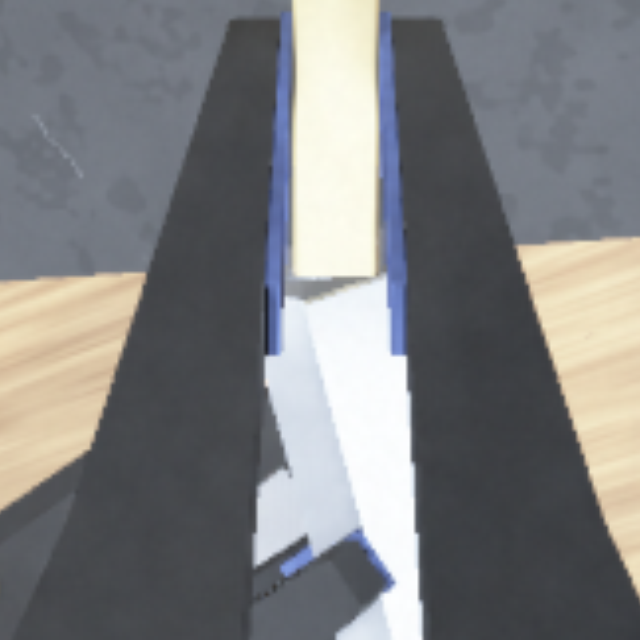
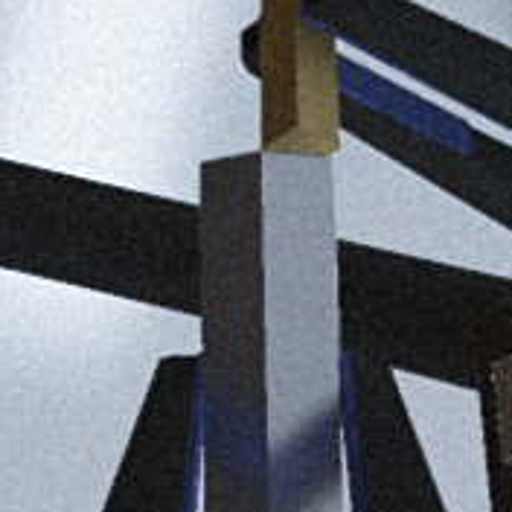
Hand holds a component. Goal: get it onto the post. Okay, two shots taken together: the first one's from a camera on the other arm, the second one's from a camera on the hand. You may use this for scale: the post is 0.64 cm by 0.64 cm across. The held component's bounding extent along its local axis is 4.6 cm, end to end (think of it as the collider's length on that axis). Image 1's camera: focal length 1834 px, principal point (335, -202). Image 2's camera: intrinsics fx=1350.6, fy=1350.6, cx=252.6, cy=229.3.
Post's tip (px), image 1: (335, 251)
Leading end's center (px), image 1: (332, 260)
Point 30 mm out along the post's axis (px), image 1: (335, 554)
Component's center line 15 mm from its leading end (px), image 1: (377, 431)
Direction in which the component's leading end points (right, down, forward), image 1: [-0.25, -0.96, -0.11]
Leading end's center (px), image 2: (267, 166)
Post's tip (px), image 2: (299, 150)
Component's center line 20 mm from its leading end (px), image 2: (272, 360)
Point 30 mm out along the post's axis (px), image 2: (304, 411)
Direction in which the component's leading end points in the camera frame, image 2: [-0.02, -0.98, 0.18]
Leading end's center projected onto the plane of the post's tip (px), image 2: (267, 132)
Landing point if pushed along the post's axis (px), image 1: (332, 216)
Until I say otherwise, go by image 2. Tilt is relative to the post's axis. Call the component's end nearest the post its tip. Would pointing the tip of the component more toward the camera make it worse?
Yes
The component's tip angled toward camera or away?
toward
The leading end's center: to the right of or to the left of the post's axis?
Left
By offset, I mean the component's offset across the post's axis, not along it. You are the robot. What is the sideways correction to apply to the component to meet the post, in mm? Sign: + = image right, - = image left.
+3.4 mm
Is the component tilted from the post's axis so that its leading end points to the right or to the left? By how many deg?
1° left
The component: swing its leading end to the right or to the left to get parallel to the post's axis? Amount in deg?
1° right
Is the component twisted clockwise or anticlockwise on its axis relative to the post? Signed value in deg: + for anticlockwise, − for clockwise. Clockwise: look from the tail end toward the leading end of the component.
16
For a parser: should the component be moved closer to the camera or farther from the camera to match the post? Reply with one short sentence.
It should be moved farther from the camera.
